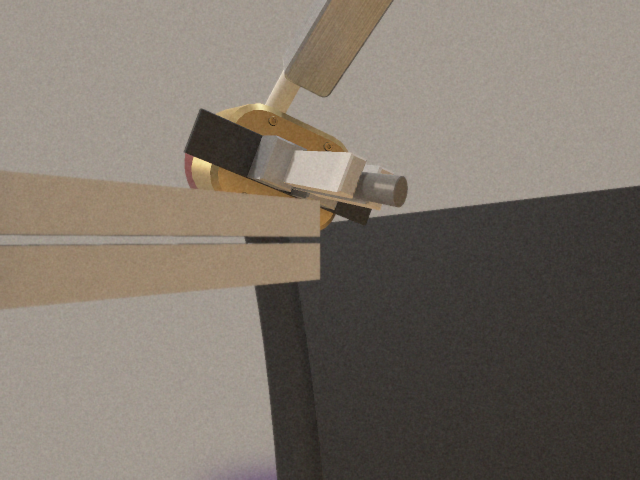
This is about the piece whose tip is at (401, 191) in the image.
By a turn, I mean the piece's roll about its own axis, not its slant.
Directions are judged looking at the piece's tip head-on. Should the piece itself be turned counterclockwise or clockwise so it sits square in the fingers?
clockwise

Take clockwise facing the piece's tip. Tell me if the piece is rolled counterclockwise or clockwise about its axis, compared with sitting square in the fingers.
counterclockwise
